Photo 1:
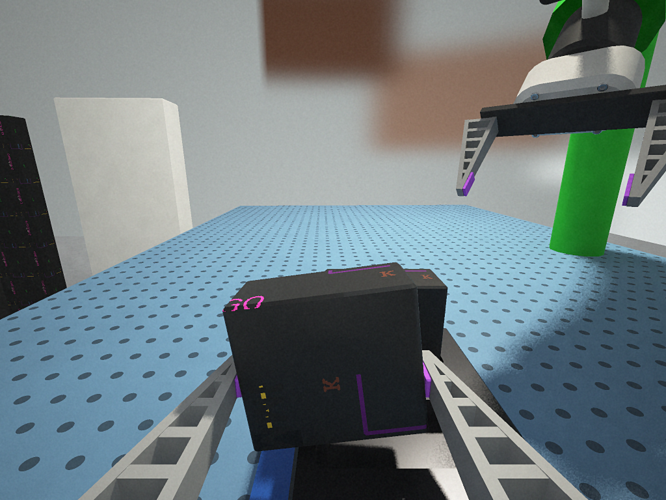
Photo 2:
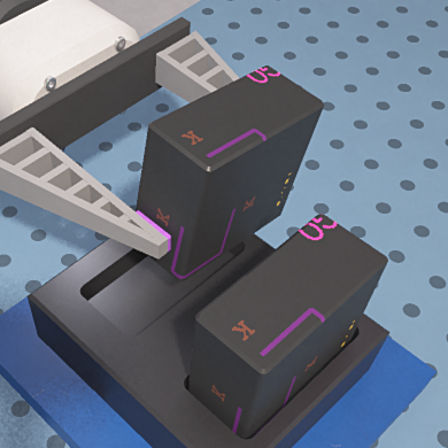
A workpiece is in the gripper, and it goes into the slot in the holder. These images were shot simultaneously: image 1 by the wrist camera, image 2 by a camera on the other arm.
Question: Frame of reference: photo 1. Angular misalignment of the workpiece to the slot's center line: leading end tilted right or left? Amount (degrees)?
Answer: 8° right
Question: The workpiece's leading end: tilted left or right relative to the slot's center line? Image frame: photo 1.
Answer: right
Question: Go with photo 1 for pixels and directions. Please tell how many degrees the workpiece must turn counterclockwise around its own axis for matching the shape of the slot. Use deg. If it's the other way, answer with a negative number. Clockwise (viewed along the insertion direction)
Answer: 0
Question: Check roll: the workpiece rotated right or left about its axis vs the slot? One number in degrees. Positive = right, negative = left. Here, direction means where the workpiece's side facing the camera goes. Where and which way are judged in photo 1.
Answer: 0
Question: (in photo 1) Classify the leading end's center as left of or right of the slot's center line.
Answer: left
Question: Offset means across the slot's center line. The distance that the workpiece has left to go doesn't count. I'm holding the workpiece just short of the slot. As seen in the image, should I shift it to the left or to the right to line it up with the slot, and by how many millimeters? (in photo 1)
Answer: To the right, 22 mm
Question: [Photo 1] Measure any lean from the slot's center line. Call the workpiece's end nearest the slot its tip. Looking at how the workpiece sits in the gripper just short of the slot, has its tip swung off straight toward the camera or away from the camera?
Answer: Its tip has swung 2° toward the camera.
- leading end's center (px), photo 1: (339, 414)
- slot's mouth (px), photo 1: (399, 429)
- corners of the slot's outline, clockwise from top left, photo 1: (318, 399), (465, 399), (504, 468), (314, 468)
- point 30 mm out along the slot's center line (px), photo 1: (404, 357)
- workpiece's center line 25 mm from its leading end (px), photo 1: (330, 352)
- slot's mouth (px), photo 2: (164, 267)
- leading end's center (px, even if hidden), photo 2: (208, 227)
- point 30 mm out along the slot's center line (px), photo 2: (166, 210)
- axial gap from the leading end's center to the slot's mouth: 6 mm
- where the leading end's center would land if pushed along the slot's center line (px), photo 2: (207, 237)
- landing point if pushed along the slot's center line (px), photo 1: (339, 427)
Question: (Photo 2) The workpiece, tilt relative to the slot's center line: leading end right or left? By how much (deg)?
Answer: 7° left
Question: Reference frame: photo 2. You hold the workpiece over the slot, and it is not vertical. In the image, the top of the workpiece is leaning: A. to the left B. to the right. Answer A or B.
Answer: B
